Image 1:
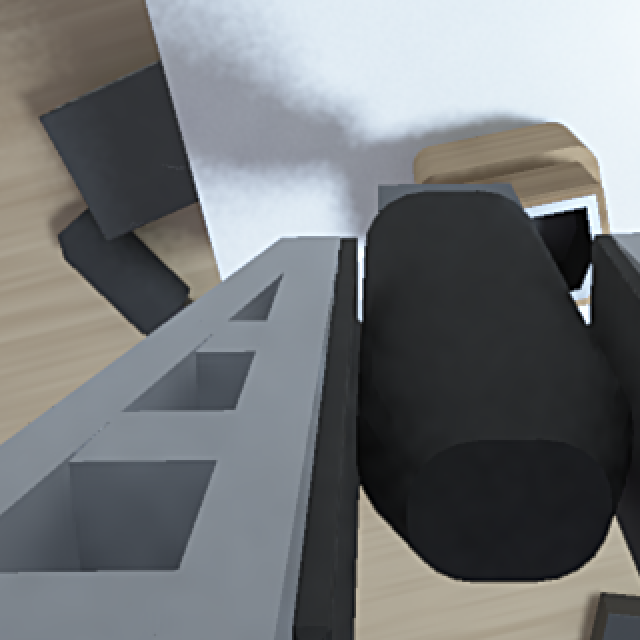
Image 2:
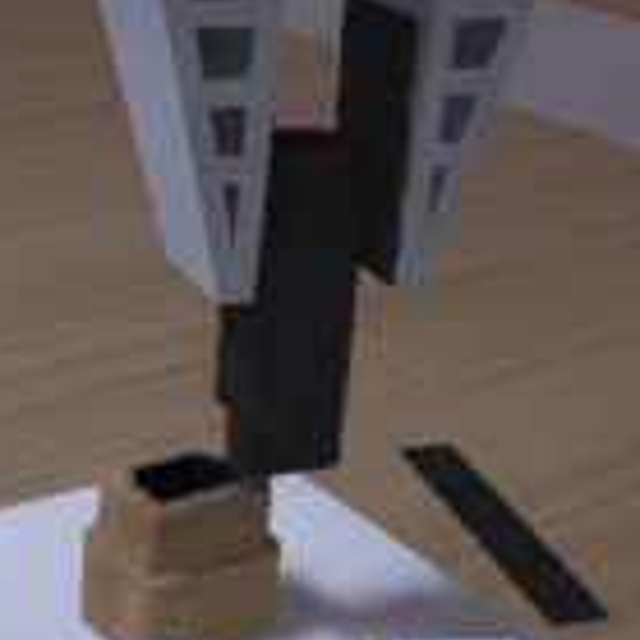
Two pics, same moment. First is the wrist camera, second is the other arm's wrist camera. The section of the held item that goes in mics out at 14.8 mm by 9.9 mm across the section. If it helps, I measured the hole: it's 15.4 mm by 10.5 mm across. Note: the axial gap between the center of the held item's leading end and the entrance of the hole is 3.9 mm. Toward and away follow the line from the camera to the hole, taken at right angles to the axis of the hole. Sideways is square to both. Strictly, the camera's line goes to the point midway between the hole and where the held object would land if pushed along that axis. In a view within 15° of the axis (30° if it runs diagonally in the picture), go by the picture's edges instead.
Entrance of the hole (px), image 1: (530, 258)
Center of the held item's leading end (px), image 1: (443, 225)
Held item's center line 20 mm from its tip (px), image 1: (461, 304)
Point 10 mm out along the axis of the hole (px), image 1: (547, 295)
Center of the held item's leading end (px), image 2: (275, 459)
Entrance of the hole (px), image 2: (185, 476)
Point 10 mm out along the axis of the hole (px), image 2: (189, 411)
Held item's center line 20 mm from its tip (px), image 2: (286, 326)
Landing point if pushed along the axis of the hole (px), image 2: (273, 484)
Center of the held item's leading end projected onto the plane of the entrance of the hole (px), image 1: (441, 213)
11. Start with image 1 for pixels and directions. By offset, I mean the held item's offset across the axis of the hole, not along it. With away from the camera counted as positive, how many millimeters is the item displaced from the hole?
-9.2 mm
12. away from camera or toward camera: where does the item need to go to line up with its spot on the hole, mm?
away from camera, 9.2 mm
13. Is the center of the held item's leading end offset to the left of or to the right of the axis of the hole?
Left
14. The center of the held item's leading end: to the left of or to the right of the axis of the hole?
Left
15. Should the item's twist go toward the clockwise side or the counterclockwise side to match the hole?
counterclockwise
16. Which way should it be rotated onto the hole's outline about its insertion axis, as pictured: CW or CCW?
CCW
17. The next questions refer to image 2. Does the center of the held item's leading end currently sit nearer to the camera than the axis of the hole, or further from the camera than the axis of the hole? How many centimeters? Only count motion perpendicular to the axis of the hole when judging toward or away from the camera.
0.06 cm nearer
